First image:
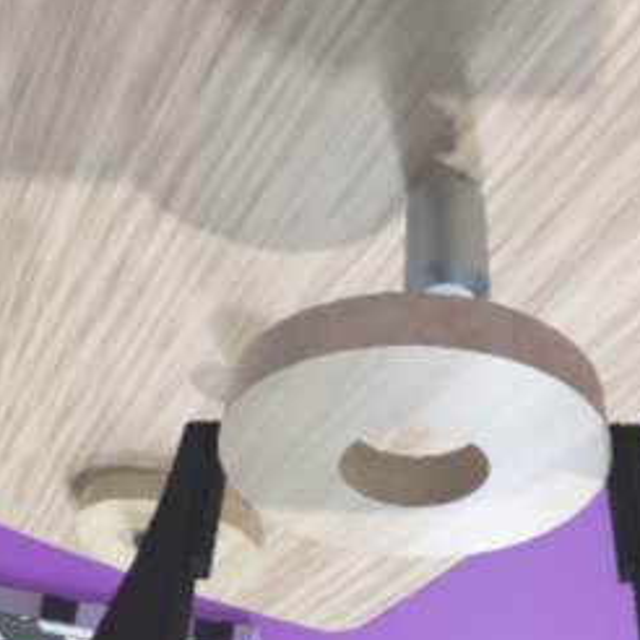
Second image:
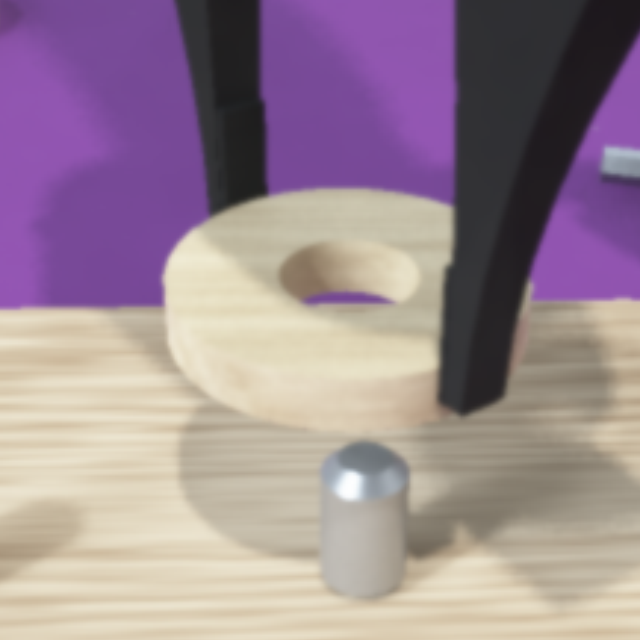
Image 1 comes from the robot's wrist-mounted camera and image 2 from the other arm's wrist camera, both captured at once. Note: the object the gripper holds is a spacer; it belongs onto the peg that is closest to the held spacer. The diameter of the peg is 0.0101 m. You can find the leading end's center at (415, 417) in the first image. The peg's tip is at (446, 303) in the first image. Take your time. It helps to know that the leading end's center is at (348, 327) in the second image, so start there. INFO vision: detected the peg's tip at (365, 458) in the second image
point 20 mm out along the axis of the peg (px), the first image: (447, 450)
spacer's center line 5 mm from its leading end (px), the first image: (414, 457)
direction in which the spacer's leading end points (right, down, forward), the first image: [0.00, -0.59, 0.80]
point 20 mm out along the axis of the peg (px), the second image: (368, 305)
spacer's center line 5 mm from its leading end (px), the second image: (349, 287)
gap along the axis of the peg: 15.7 mm
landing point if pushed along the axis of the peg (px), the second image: (347, 444)
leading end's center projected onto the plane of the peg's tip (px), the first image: (418, 304)
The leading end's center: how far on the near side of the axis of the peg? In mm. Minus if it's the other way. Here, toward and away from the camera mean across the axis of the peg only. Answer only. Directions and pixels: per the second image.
-2.4
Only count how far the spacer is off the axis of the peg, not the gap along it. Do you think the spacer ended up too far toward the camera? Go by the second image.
No
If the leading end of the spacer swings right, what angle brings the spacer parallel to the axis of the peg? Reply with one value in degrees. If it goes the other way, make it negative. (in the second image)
0.0
